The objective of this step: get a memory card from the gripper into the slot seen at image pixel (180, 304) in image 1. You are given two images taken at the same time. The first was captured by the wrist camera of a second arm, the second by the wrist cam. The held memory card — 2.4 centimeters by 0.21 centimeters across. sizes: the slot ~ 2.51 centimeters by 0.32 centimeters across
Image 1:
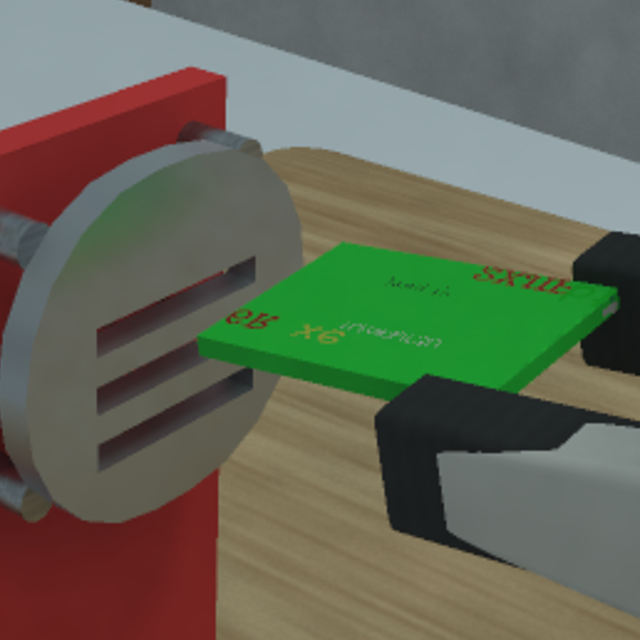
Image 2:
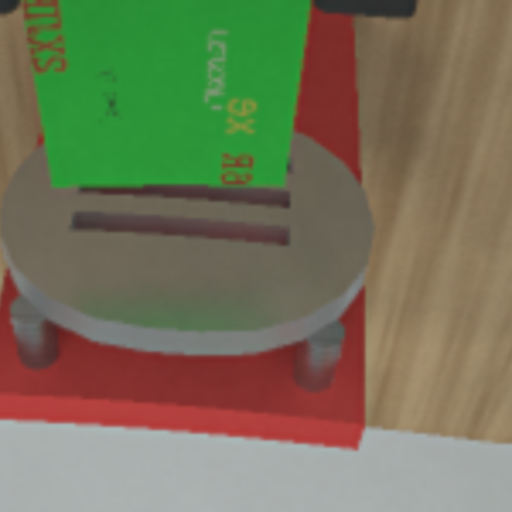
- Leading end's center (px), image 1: [272, 296]
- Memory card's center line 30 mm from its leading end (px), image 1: [534, 348]
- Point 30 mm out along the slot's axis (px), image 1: [417, 400]
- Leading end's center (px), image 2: [168, 178]
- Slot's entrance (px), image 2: [180, 226]
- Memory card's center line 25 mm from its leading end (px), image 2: [166, 6]
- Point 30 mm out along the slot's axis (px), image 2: [186, 15]
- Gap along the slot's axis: 11 mm
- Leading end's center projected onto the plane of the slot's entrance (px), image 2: [166, 251]
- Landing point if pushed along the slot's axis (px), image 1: [188, 263]
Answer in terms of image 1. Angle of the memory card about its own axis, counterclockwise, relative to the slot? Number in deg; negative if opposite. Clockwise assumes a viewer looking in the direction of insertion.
5
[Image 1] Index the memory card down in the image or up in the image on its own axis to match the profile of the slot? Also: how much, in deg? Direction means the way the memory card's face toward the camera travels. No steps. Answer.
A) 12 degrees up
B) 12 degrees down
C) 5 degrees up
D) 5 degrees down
C
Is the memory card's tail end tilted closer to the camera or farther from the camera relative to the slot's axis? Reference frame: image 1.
Closer
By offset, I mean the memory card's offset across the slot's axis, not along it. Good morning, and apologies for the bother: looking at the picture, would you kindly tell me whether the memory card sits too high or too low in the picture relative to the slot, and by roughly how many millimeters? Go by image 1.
Too high, by 4 mm
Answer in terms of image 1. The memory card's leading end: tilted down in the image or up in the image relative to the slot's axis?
Down
